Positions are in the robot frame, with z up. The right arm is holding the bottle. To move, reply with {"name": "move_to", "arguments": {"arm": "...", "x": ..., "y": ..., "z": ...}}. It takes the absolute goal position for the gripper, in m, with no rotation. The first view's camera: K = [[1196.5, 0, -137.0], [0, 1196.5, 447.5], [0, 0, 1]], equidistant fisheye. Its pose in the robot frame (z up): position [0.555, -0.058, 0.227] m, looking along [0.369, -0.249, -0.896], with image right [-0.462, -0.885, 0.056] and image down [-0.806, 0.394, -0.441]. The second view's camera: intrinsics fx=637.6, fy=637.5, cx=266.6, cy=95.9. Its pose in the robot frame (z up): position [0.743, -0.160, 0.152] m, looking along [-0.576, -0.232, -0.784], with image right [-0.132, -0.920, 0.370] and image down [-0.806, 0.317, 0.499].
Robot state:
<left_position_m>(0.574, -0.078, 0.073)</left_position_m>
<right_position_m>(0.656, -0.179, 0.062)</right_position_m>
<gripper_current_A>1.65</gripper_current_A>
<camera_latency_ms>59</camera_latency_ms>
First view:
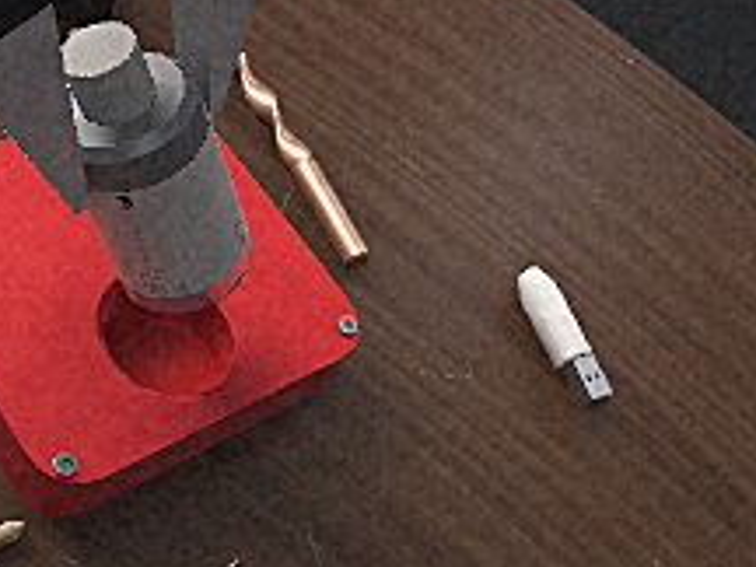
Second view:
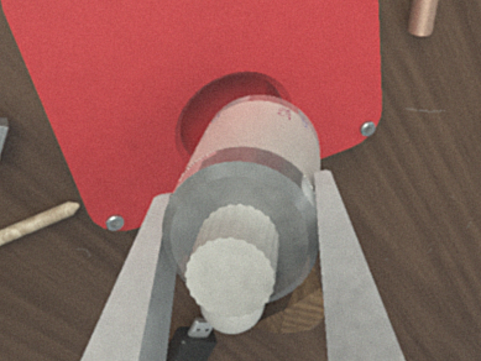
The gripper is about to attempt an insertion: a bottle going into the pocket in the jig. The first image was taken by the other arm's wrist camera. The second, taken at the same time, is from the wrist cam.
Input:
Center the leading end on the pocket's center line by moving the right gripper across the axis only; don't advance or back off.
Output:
{"name": "move_to", "arguments": {"arm": "right", "x": 0.651, "y": -0.178, "z": 0.062}}

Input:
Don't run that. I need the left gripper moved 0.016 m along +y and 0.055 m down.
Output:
{"name": "move_to", "arguments": {"arm": "left", "x": 0.574, "y": -0.062, "z": 0.018}}
